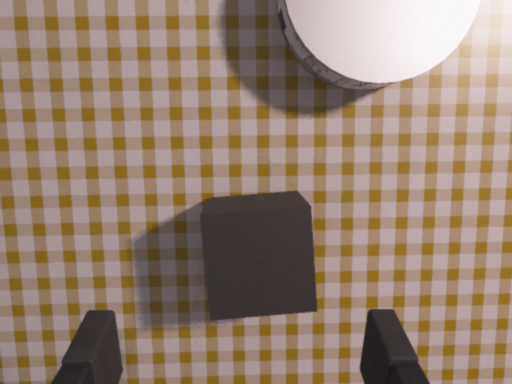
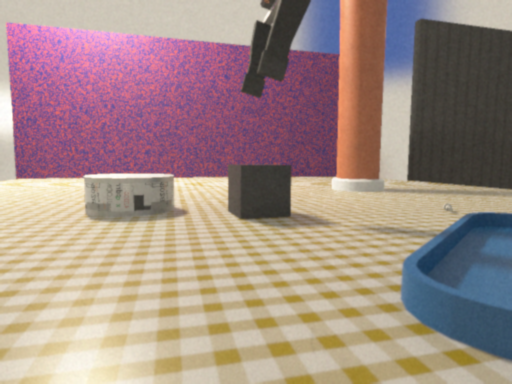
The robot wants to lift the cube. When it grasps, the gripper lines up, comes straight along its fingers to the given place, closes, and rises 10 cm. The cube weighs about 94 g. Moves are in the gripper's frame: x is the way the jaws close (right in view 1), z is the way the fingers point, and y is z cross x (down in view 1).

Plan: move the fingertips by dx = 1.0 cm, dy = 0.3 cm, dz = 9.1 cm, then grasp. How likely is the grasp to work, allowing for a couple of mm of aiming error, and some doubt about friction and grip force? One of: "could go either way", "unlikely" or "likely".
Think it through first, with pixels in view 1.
Open fingertips: (194, 207) and (334, 207)
Their height above the table: 2.8 cm
Way in: clear.
The fingers overlap it by 2.2 cm from their tips.
Width at the pads: 4.7 cm
Once gripped, the pads press on it head-on.
Weight: about 94 g
Center of mass: (257, 249)
The pads can hold that.
Answer: likely

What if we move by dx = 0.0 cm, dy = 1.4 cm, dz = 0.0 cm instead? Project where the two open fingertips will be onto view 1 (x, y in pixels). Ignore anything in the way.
(125, 380) and (357, 378)

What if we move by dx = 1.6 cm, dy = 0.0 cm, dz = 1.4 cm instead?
(187, 308) and (404, 307)

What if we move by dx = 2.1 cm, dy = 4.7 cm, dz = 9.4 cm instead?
(220, 282) and (347, 282)
